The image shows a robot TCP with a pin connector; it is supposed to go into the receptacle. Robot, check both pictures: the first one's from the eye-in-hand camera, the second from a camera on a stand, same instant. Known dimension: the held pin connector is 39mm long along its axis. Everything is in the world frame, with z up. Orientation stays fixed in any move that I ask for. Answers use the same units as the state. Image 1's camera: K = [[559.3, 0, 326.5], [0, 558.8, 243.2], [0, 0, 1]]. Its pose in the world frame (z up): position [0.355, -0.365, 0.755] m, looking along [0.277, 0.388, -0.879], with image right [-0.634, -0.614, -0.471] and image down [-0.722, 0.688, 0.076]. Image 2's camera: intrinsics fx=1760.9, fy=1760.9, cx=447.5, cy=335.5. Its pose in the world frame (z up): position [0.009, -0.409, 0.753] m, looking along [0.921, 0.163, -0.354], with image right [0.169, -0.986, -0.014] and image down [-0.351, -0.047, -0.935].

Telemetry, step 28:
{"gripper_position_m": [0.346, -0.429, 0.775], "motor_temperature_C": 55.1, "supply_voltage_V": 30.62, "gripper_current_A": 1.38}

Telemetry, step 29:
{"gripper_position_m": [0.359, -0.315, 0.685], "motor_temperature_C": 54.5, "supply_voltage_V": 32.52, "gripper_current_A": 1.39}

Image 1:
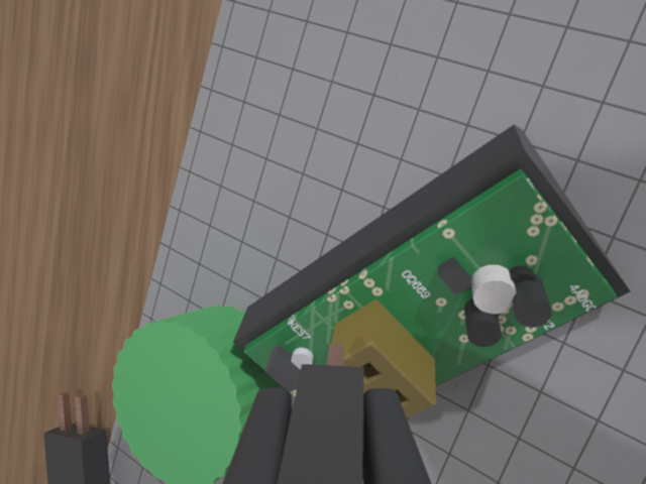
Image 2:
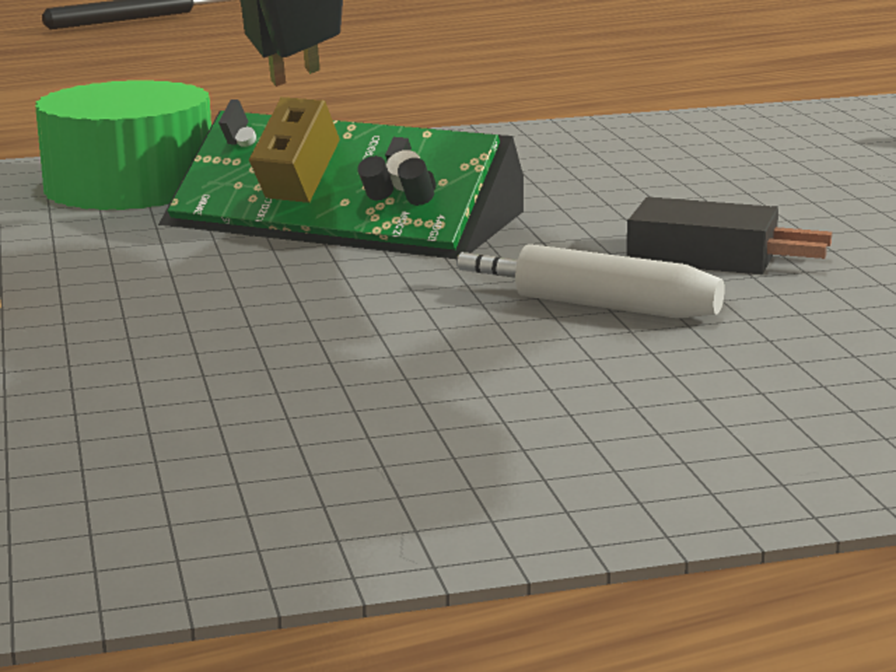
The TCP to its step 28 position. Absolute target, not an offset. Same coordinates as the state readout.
[0.346, -0.429, 0.775]
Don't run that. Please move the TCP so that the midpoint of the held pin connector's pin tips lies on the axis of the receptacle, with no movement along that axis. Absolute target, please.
[0.350, -0.314, 0.679]
